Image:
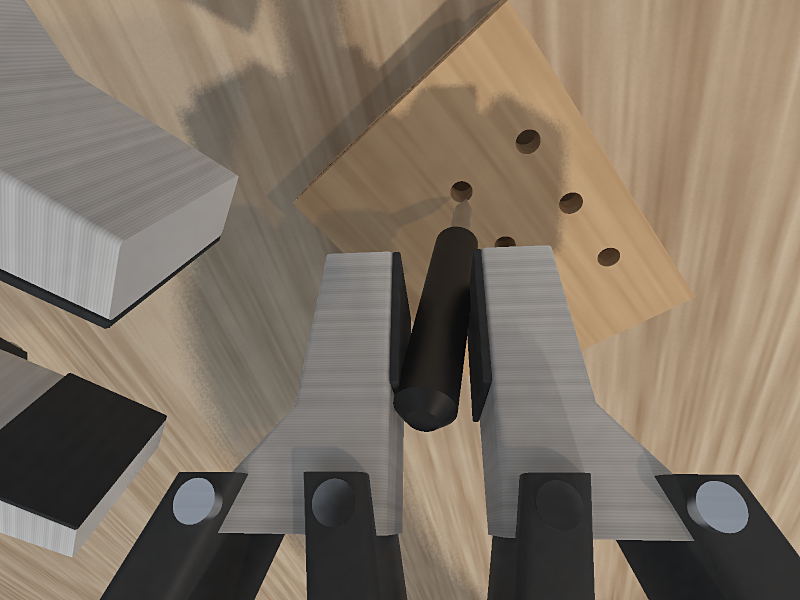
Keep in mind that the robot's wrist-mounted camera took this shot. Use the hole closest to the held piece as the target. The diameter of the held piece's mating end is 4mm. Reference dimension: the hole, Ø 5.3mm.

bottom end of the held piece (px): (465, 199)
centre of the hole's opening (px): (461, 192)
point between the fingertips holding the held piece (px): (437, 288)
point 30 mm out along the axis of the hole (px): (459, 252)
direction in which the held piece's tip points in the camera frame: [0.20, -0.63, 0.75]
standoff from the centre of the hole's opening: 4.7 mm
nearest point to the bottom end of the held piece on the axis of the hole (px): (461, 199)
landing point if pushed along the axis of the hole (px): (465, 191)
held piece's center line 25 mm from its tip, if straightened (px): (465, 251)
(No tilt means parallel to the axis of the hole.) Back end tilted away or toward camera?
away
